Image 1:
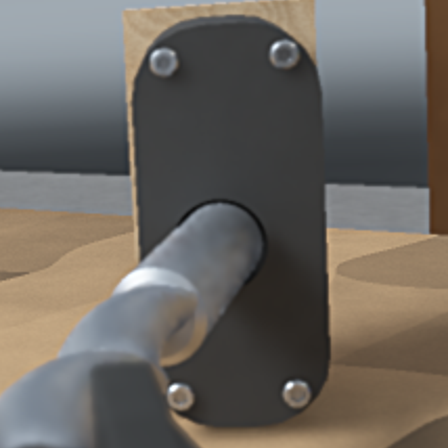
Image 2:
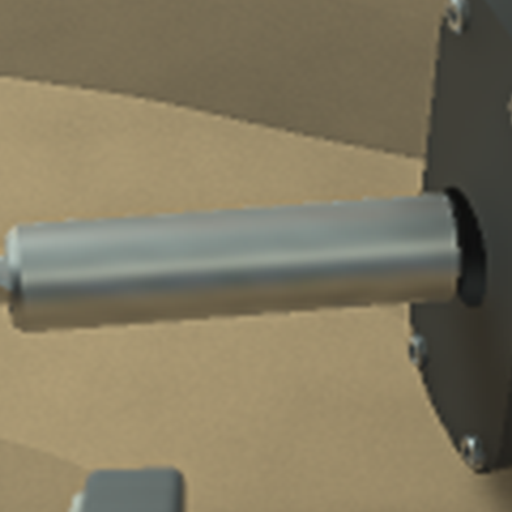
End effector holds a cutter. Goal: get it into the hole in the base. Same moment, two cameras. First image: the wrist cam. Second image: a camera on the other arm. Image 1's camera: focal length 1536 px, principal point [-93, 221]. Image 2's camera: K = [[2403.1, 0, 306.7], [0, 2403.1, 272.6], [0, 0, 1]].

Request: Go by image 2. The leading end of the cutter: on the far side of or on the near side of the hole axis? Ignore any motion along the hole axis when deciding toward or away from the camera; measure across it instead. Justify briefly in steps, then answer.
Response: Leading end at [456, 246], hole at [462, 247]
Gap along the axis ≈ 1.1 mm
Pushed straight in, it lands at [464, 244]
Its miss has a component of 2.7 px to the near side
Scale that way ≈ 2.88 px/mm
Offset = 2.7 / 2.88 = 0.9 mm
Final answer: Near side
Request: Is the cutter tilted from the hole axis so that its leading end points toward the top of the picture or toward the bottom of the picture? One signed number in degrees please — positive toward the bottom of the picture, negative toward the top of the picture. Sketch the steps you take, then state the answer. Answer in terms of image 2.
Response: Leading end at [456, 246]
30 mm back along its center line: [210, 264]
If it were straight, that would be at [220, 295]
The difference has a component of 32.2 px toward the top of the picture
At about 8.46 px/mm, that's 32.2 / 8.46 = 3.8 mm
Its back end leans asin(3.8 / 30) = 7° that way, so its leading end points toward the bottom of the picture
Final answer: 7
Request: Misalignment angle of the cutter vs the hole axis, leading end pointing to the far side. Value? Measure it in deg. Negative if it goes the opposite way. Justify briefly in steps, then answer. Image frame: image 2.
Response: If it were straight, the cutter would be seen about 70° from end-on
It's seen about 77° from end-on
Its back end leans 77 - 70 = 7° to the far side, so its leading end points to the near side
Final answer: -7
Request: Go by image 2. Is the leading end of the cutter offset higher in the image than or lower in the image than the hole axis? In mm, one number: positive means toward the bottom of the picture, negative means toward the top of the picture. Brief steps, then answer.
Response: Leading end at [456, 246], hole at [462, 247]
Gap along the axis ≈ 1.1 mm
Pushed straight in, it lands at [464, 244]
Its miss has a component of 2.5 px toward the top of the picture
Scale that way ≈ 8.25 px/mm
Offset = 2.5 / 8.25 = 0.3 mm
Final answer: -0.3
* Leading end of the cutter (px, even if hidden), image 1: [222, 241]
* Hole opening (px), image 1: [219, 246]
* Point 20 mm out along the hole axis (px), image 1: [222, 270]
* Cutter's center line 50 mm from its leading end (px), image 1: [160, 312]
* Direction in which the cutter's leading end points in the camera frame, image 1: [0.35, -0.17, 0.92]
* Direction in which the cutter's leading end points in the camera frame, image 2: [0.98, -0.08, 0.16]
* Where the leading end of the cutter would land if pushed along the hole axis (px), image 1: [222, 240]
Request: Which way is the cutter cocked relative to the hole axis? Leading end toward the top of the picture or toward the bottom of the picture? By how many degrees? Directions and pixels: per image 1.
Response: Up, 1°
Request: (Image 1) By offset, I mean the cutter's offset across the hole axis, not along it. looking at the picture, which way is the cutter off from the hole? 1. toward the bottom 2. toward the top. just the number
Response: 2
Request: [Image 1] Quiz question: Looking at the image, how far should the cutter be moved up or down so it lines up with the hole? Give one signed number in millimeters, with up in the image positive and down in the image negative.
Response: -0.9 mm
